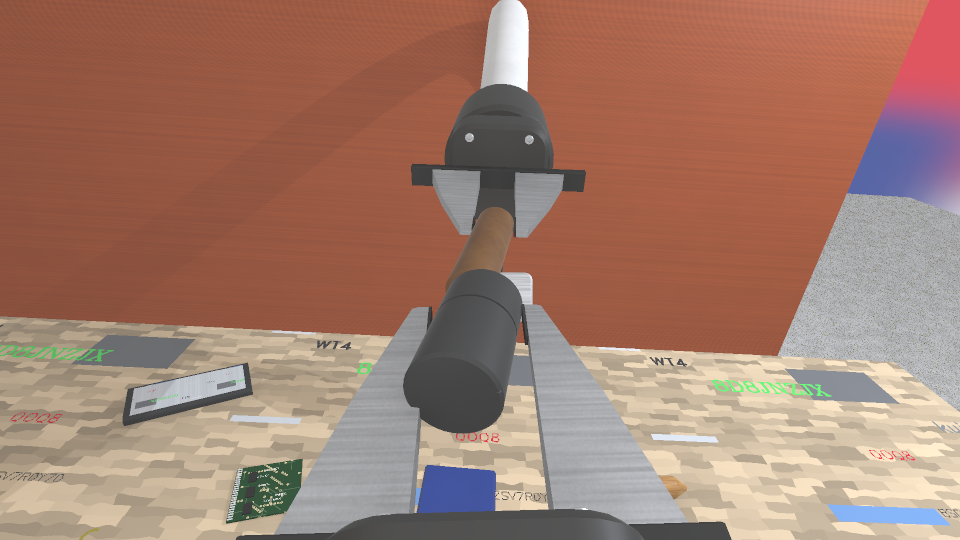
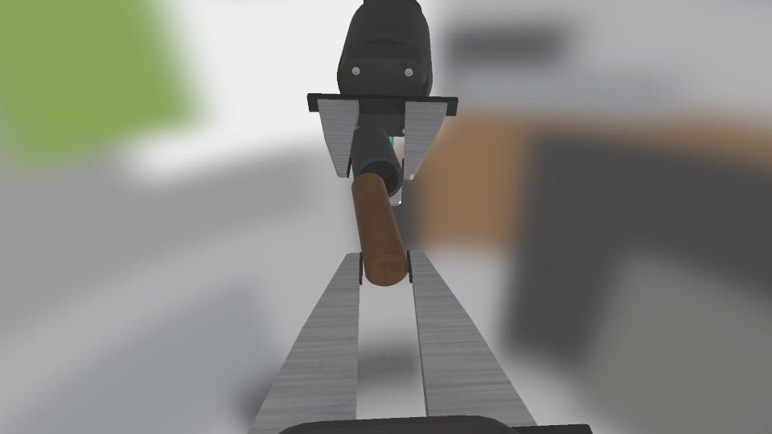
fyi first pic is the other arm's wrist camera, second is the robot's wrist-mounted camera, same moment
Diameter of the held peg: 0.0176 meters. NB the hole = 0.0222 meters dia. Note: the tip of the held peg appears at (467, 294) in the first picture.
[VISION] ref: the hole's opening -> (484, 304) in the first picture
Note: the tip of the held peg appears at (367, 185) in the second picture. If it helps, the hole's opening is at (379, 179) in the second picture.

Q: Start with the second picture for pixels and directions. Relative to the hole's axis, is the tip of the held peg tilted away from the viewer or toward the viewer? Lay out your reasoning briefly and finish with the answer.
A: If it were straight, the held peg would be seen about 30° from end-on
It's seen about 32° from end-on
Its rear end leans 32 - 30 = 2° away from the viewer, so its tip points toward the viewer
So: toward

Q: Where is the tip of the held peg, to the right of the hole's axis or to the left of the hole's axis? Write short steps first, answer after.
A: Tip at (367, 185), hole at (379, 179)
Gap along the axis ≈ 5.4 mm
Pushed straight in, it lands at (366, 180)
Its miss has a component of 12.4 px to the left
Scale that way ≈ 1.86 px/mm
Offset = 12.4 / 1.86 = 6.7 mm
So: left

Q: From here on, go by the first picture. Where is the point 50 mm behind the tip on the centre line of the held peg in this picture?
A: (490, 236)

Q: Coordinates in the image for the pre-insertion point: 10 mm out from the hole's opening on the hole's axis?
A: (488, 290)

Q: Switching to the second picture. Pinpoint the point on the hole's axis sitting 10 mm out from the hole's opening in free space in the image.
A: (381, 188)

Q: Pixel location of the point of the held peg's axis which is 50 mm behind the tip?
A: (382, 247)

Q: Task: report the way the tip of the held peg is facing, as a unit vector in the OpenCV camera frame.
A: [-0.16, -0.60, 0.78]

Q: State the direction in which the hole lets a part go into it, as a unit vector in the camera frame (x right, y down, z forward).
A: [-0.15, -0.57, 0.81]

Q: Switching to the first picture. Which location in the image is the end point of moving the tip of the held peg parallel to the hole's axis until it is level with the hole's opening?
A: (464, 301)
